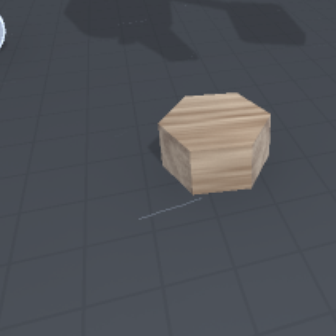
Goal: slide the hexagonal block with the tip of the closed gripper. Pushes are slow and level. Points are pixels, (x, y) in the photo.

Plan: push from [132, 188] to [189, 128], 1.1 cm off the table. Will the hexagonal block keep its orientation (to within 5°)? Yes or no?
No
